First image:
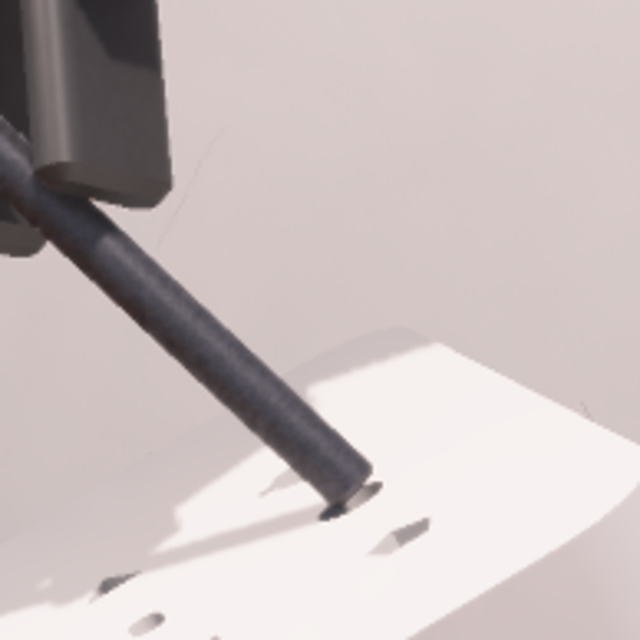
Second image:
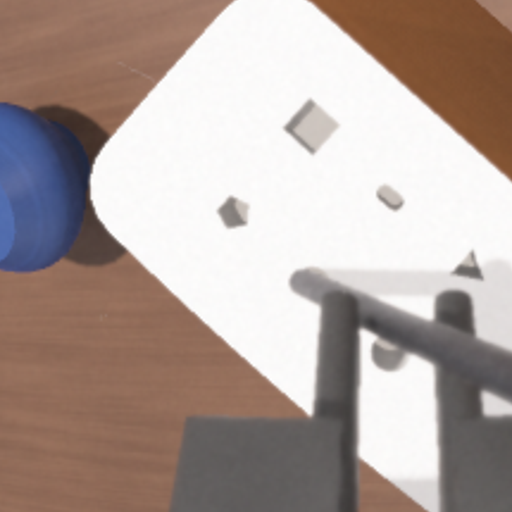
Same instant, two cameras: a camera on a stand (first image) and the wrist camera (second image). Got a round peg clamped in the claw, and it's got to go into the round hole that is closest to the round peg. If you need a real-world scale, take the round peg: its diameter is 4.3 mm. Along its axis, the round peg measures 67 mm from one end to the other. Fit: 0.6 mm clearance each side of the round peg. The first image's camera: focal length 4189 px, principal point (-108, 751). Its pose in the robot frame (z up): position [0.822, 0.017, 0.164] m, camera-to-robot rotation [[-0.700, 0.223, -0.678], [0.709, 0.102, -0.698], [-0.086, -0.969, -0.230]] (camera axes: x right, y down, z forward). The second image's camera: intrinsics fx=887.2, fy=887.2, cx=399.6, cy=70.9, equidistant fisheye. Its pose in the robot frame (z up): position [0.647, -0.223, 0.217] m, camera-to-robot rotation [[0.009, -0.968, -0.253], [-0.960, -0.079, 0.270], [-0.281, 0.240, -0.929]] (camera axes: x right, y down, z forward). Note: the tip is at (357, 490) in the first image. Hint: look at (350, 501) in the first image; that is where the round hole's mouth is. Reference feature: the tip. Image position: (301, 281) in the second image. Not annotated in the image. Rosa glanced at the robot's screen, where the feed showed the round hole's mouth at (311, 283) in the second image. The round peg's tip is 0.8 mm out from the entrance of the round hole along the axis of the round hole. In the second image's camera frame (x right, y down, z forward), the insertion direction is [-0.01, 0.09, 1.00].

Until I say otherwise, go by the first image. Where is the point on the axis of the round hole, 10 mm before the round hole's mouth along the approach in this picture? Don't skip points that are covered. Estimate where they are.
(285, 386)
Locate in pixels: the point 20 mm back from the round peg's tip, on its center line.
(160, 305)
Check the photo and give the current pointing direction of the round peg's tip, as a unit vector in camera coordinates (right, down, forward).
[0.72, 0.69, -0.07]
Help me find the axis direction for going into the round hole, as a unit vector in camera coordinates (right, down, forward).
[0.50, 0.83, 0.25]
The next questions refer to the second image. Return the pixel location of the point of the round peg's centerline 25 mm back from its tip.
(362, 310)
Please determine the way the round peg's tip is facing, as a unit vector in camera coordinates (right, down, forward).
[-0.40, 0.08, 0.91]
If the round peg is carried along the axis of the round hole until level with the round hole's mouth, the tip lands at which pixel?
(301, 280)
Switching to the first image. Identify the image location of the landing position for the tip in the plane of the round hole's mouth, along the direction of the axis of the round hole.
(362, 499)
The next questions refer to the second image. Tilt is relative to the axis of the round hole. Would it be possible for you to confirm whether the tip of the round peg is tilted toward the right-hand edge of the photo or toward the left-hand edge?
It is tilted toward the left-hand edge.
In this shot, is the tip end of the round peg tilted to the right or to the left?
It's tilted to the left.
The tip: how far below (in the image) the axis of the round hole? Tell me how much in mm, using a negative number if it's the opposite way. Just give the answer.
-0.5
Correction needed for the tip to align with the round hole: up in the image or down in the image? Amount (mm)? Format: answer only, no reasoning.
0.5 mm down
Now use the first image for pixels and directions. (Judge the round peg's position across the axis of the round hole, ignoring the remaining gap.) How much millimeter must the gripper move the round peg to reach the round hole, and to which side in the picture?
0.8 mm to the left
